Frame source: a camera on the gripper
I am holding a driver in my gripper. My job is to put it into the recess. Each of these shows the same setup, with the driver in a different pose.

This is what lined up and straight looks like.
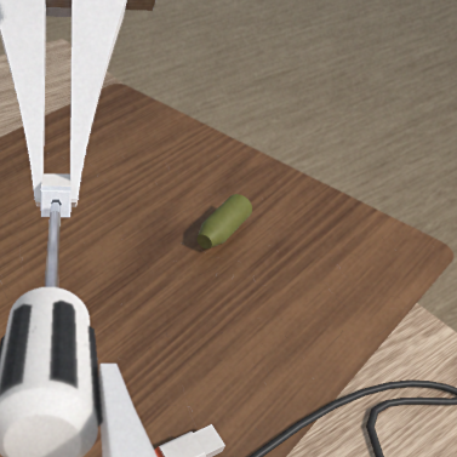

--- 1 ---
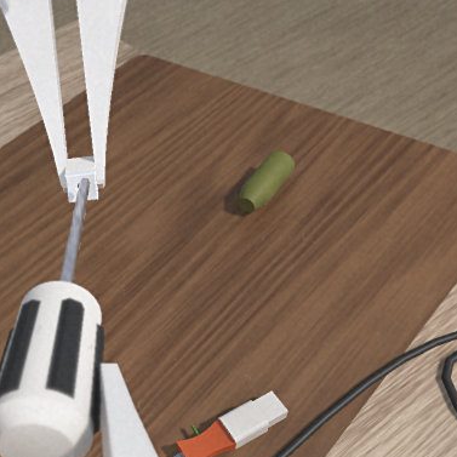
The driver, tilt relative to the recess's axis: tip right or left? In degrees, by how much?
4° right
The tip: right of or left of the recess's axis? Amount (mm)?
1.2 mm right
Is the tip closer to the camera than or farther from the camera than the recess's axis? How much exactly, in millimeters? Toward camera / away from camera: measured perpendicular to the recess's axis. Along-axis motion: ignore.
4.3 mm closer

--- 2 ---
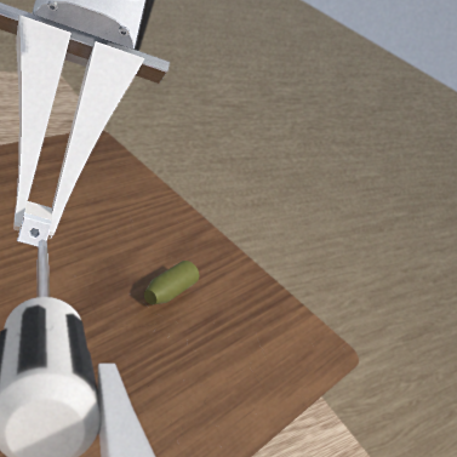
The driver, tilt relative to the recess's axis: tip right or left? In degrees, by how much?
1° left
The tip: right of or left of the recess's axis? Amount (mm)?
3.8 mm right
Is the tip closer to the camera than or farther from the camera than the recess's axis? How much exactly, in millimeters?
1.2 mm farther

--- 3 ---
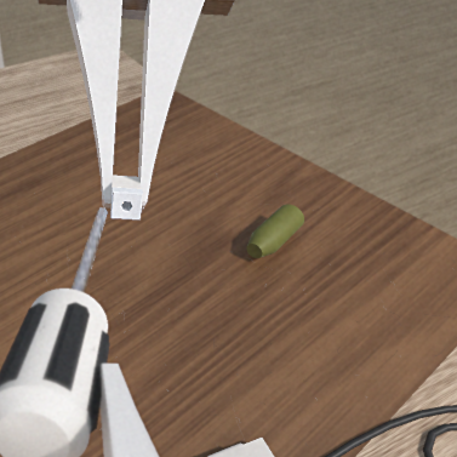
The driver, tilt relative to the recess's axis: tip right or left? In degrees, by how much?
6° right
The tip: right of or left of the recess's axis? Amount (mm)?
9.6 mm left
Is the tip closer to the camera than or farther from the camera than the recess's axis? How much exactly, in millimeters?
0.4 mm farther

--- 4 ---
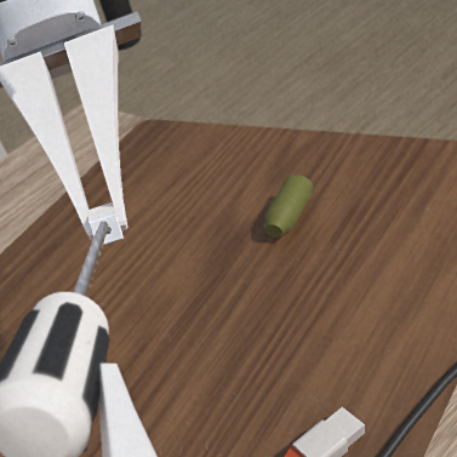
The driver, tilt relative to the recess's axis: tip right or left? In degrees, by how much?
8° right
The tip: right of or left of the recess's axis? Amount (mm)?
1.3 mm left
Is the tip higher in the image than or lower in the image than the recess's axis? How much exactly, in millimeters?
4.8 mm higher

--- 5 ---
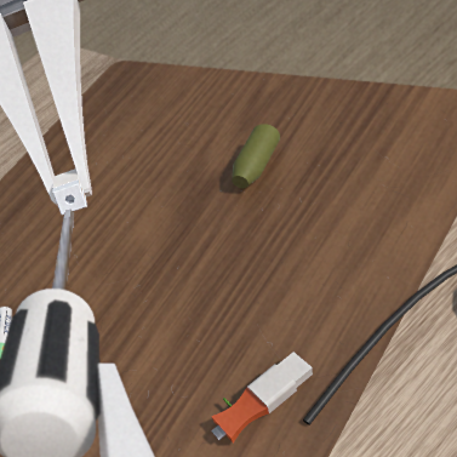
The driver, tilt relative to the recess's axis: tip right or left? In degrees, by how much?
3° right
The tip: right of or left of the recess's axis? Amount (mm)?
0.4 mm left
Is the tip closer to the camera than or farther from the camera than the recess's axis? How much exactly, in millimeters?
1.6 mm closer

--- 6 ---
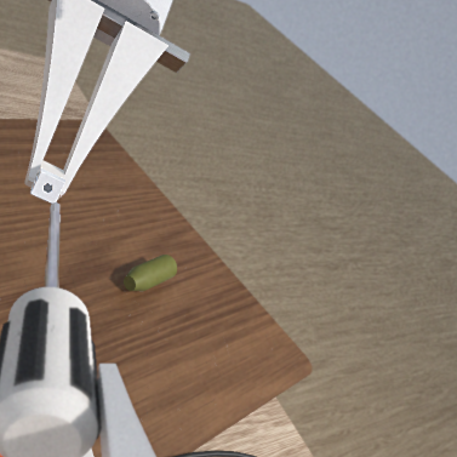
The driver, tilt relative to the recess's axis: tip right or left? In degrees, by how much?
2° right
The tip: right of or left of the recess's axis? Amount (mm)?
3.1 mm right
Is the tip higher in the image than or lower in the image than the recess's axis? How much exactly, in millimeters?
1.2 mm lower

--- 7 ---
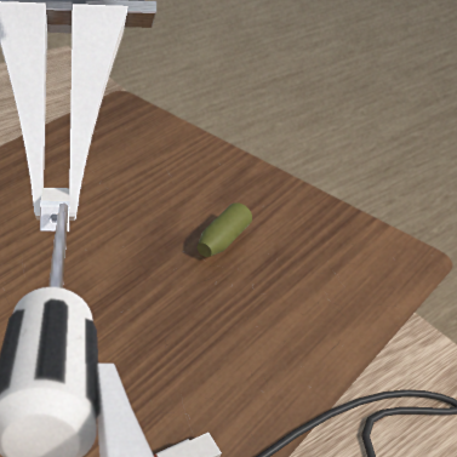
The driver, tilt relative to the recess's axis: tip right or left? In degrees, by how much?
1° right
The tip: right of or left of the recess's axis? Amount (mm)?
3.2 mm right
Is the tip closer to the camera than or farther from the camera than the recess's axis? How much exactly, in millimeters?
7.0 mm closer
